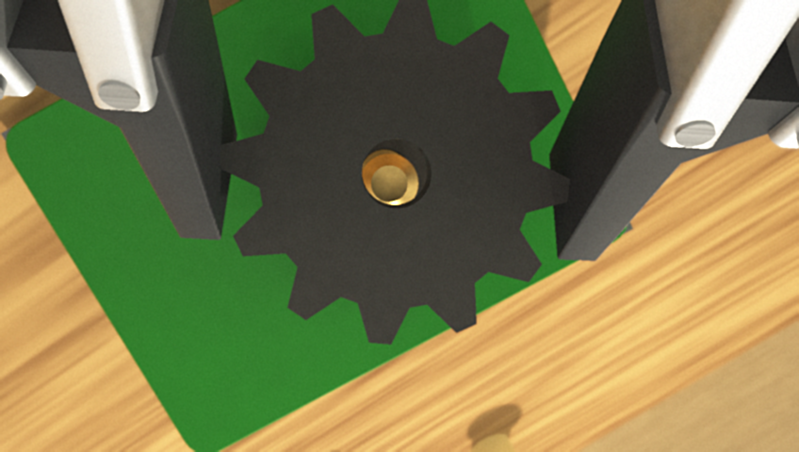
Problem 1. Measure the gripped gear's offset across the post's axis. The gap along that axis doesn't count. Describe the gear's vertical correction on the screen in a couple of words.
Move it down
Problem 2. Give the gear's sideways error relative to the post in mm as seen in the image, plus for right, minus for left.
+0.8 mm
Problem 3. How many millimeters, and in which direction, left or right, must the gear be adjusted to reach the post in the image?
0.8 mm, left
